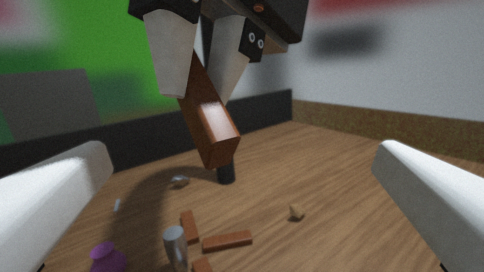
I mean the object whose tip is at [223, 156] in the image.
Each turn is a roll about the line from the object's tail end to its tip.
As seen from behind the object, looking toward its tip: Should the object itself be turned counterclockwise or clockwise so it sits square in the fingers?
counterclockwise

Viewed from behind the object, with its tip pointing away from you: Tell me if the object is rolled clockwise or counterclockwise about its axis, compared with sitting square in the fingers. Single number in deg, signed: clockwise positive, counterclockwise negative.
+31

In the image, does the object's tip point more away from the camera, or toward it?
toward

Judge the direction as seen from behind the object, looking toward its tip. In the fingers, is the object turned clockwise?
yes
